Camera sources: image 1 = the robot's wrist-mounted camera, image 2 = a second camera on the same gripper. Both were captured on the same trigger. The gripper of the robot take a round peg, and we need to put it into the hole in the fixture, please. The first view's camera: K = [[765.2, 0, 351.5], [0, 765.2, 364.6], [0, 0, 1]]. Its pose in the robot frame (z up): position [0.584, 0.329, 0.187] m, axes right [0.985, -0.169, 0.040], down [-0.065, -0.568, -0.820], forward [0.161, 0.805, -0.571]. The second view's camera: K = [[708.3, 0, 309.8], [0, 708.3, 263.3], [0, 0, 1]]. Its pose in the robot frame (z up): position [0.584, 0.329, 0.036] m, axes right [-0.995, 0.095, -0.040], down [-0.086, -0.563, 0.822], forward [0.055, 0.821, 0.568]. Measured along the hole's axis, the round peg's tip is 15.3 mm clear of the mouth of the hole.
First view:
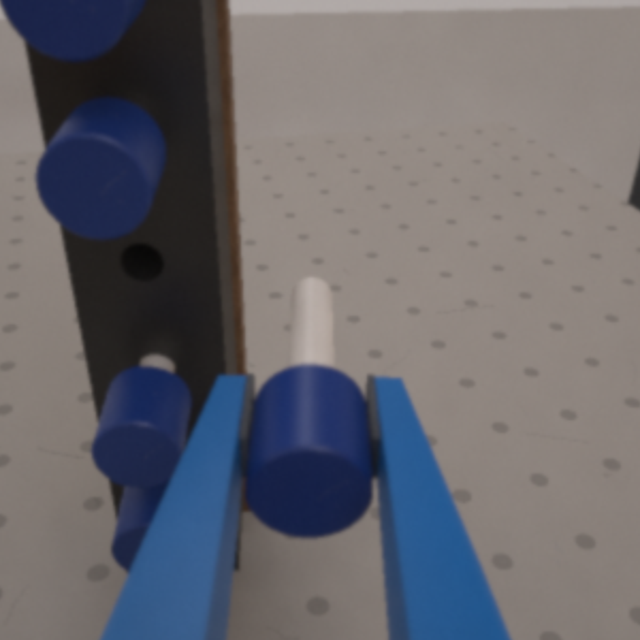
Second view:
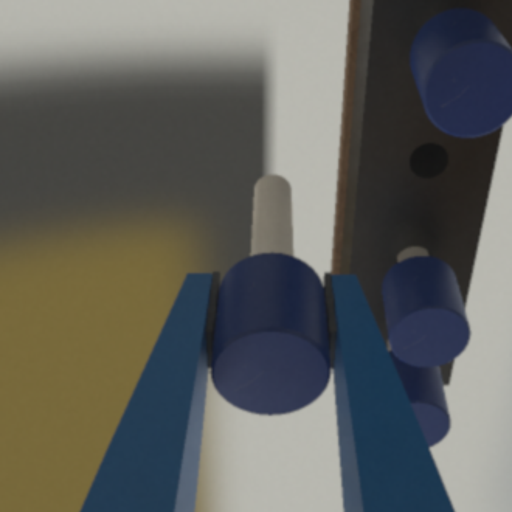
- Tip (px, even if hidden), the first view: [311, 294]
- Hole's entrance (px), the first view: [142, 262]
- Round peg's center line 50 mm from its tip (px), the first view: [309, 461]
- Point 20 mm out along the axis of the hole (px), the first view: [126, 310]
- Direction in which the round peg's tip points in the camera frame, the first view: [-0.04, -0.57, 0.82]
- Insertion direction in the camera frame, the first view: [-0.08, -0.57, 0.82]
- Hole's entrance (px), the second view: [428, 160]
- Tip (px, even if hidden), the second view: [273, 189]
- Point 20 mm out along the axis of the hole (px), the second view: [441, 203]
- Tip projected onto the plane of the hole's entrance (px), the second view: [276, 158]
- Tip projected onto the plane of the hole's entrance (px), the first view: [309, 259]

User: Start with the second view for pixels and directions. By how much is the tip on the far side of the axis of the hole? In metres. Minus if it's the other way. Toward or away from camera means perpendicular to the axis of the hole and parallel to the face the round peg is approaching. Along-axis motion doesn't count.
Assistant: -0.0053

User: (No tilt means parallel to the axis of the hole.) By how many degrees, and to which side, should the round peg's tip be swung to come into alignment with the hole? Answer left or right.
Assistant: 2 degrees, right

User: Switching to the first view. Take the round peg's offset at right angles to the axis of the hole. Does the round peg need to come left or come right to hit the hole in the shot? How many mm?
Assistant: Left, 35.3 mm

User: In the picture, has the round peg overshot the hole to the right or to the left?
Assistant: It has overshot to the right.
